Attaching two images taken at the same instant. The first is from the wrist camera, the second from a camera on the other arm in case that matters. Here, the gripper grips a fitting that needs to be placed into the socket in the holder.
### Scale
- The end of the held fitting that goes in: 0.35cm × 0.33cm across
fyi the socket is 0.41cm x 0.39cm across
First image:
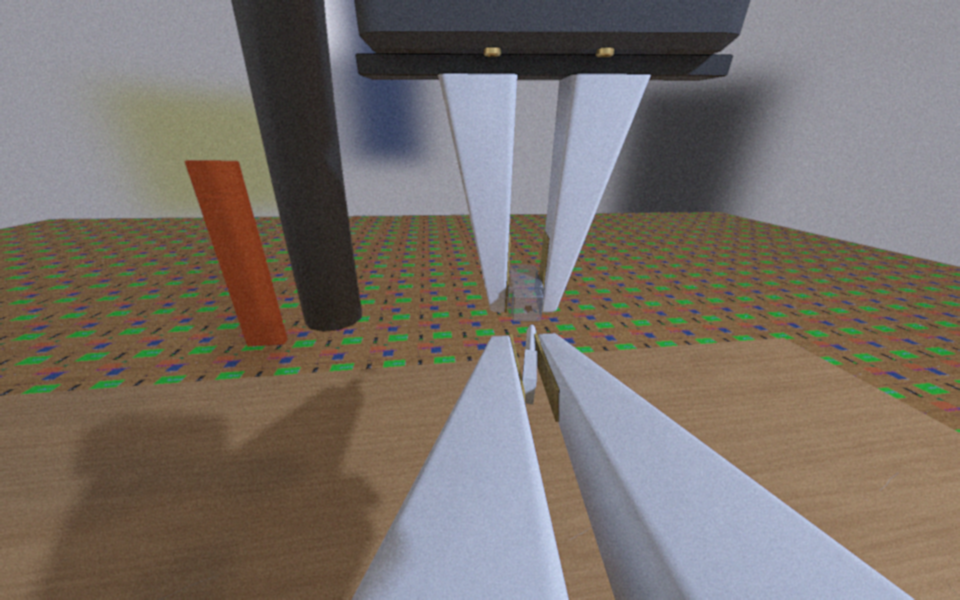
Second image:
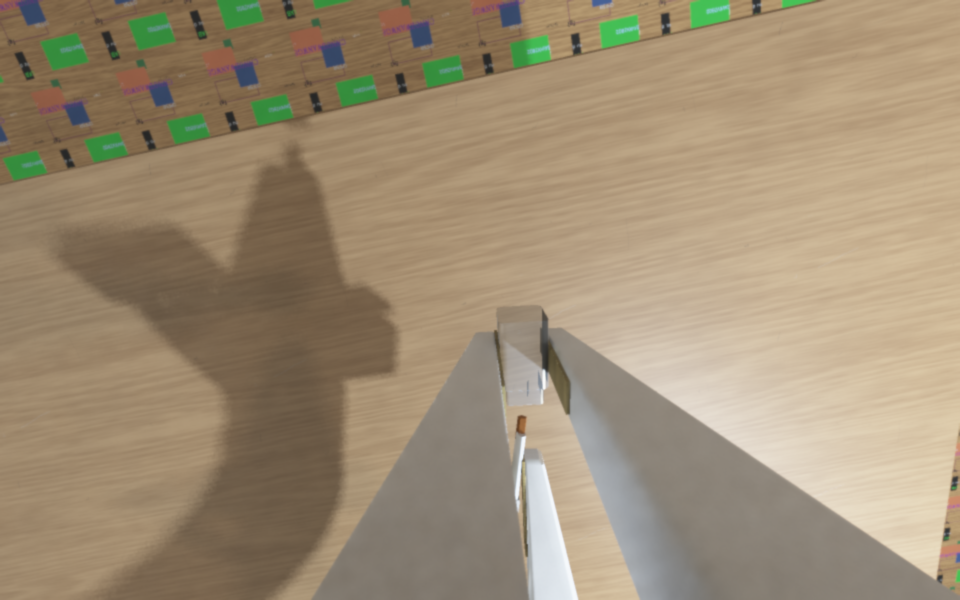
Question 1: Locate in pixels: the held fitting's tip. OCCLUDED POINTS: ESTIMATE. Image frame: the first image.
(531,329)
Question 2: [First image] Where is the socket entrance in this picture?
(527,309)
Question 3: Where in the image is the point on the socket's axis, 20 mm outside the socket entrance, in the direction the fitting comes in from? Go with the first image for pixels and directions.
(534,337)
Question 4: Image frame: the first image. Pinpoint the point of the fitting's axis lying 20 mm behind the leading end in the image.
(530,349)
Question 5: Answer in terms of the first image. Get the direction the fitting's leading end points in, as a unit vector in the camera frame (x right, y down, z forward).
[0.17, -0.26, 0.95]
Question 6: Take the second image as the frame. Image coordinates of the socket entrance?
(522,394)
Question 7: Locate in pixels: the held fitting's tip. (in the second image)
(522,416)
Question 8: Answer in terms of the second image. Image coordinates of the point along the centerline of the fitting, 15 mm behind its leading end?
(517,456)
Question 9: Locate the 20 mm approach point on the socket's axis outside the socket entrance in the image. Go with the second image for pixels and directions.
(524,441)
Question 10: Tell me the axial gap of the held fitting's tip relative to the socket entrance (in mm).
11.2
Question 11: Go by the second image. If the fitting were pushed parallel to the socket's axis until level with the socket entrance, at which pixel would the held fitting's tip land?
(521,390)
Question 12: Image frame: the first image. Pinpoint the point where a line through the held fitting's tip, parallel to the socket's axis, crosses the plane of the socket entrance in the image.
(527,314)
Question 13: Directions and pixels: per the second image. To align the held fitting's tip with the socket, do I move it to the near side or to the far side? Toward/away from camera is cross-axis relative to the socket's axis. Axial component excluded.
near side
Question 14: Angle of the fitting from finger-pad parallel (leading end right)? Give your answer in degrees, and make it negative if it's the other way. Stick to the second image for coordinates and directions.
+9
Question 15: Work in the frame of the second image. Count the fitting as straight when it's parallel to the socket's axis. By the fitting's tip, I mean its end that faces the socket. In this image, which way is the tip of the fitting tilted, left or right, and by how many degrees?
Right, 8 degrees
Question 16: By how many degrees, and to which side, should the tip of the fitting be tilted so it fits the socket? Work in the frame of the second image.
8° to the left
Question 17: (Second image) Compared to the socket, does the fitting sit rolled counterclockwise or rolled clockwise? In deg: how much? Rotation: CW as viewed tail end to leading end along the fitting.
Hard to tell from this view: somewhere between 29° clockwise and 5° counterclockwise. A closer look or another angle would help.
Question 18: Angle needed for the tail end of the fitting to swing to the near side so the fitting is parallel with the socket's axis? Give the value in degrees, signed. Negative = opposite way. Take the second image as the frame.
-16
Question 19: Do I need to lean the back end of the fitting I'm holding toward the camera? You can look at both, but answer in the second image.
No.
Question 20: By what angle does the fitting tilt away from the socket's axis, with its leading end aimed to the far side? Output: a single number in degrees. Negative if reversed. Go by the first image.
+17
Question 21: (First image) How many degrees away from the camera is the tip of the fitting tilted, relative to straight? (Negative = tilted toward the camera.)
17°
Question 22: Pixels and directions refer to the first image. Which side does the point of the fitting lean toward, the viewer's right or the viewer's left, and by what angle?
The viewer's right, 5°
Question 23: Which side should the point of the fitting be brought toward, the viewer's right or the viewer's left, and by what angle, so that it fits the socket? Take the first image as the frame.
The viewer's left, 5°
